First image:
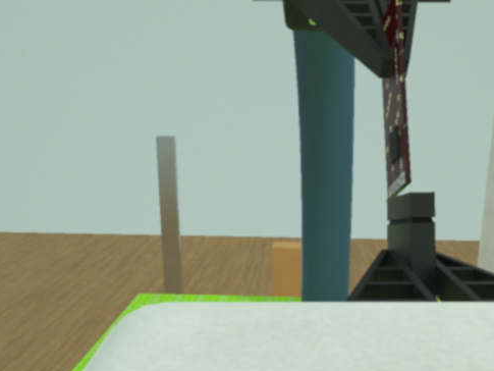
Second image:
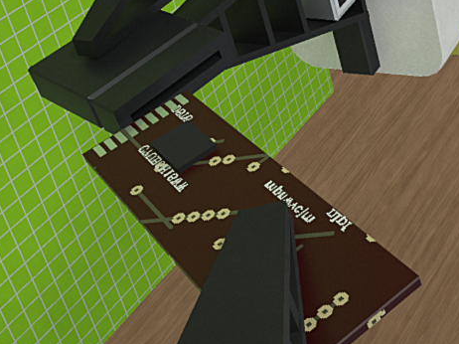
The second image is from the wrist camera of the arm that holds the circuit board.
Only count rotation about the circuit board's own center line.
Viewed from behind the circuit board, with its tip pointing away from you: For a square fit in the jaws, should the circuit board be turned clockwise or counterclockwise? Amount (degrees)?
Clockwise, 2 degrees
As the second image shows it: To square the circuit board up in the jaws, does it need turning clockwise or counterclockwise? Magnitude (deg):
Clockwise, 2 degrees
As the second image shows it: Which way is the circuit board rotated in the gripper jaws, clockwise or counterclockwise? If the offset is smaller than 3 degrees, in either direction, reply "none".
none
